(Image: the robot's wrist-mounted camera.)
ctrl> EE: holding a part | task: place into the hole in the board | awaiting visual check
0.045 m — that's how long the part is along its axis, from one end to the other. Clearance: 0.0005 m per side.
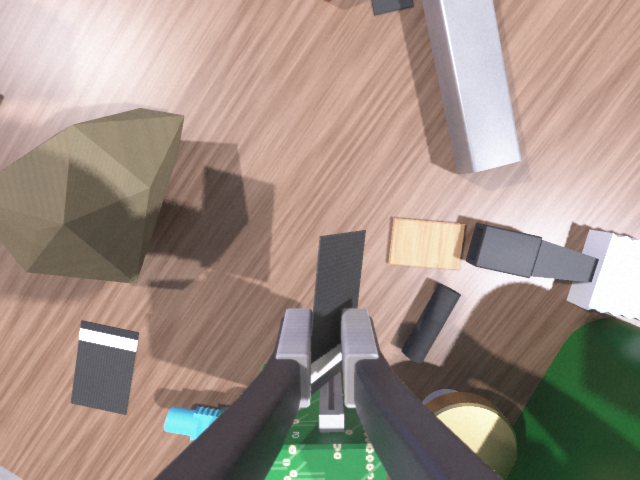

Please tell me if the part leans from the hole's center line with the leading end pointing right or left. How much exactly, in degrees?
Left, 7°

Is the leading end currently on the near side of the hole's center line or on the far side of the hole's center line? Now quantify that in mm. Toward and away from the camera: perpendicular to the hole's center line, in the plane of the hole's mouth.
Near side, 2.0 mm

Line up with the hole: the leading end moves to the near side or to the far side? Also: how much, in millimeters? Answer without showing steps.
Far side, 2.0 mm

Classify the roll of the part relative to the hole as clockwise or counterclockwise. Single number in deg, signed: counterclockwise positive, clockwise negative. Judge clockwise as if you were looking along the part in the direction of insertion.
-30

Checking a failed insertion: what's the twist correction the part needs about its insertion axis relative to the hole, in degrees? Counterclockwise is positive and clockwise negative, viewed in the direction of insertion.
30°

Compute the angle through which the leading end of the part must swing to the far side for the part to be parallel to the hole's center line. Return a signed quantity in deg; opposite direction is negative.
0

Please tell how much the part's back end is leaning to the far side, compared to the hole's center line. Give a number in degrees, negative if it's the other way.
0

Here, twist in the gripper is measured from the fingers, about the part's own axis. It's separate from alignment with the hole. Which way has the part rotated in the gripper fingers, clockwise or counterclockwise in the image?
Clockwise

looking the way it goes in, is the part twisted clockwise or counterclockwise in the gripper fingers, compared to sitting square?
clockwise
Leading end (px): (330, 378)
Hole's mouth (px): (330, 381)
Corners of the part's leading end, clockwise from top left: (305, 398), (349, 361), (351, 362), (307, 399)
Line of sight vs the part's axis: 61°
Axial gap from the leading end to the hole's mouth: 2.0 mm
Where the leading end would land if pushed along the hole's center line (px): (330, 384)
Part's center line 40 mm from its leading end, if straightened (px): (327, 249)
